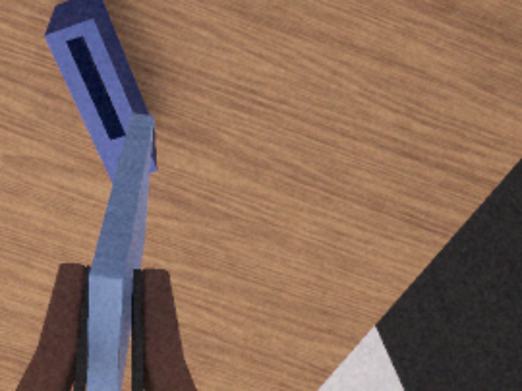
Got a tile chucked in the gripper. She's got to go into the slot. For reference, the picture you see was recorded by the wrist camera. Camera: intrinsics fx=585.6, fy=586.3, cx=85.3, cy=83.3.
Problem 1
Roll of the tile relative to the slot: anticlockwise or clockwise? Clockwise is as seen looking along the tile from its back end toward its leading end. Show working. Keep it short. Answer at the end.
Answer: Across its leading end, its midline runs from (127, 179) to (149, 182)
Matched to the slot, that would run from (128, 183) to (148, 178)
So it's rolled about 23° clockwise
Answer: Clockwise

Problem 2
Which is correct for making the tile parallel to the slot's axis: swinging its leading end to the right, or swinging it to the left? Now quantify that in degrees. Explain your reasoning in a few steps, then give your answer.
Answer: Leading end at (138, 180)
50 mm back along its center line: (113, 305)
If it were straight, that would be at (139, 308)
The difference has a component of 25.5 px to the left
At about 4.28 px/mm, that's 25.5 / 4.28 = 6.0 mm
Its back end leans asin(6.0 / 50) = 7° that way, so its leading end points to the right
Answer: 7° left
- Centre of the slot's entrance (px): (97, 90)
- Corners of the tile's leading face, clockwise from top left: (131, 112), (154, 115), (144, 241), (124, 238)
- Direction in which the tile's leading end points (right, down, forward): [0.19, -0.44, 0.88]
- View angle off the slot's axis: 28°
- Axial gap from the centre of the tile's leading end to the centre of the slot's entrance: 60.6 mm
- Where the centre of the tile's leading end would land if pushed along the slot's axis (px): (137, 90)
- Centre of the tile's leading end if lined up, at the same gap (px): (85, 179)
